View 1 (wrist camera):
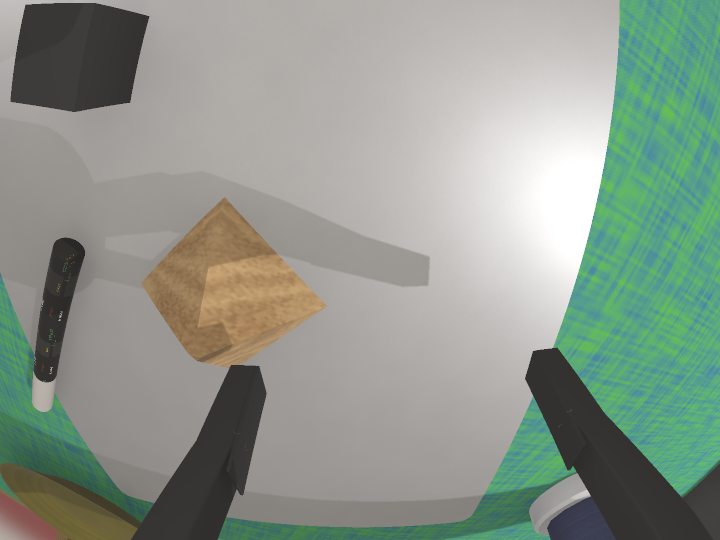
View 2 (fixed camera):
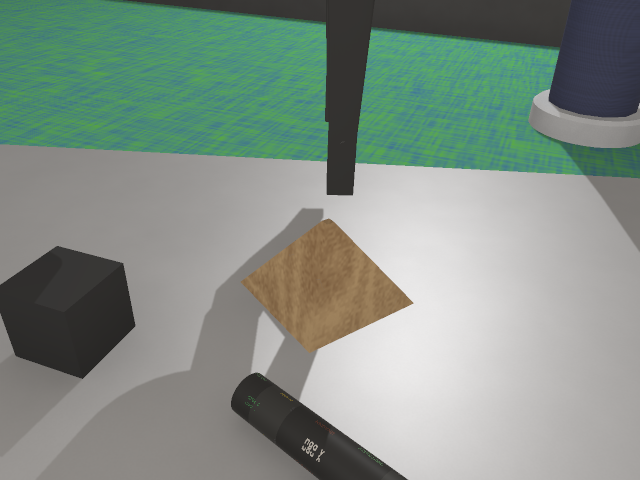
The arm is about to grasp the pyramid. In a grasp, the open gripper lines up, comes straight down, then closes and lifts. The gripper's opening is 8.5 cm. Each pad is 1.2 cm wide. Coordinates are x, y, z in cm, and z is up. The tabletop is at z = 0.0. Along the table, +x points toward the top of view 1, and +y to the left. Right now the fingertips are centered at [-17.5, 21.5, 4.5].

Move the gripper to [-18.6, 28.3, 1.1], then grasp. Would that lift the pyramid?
No.

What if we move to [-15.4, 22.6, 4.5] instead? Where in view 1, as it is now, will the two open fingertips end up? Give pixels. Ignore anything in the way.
[217, 325] and [513, 313]

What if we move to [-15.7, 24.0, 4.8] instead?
[172, 338] and [467, 330]

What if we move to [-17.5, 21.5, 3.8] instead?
[267, 365] and [521, 352]

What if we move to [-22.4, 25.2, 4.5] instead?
[199, 458] and [406, 462]

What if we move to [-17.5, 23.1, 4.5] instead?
[214, 377] and [481, 369]

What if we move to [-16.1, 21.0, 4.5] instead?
[270, 345] and [552, 329]
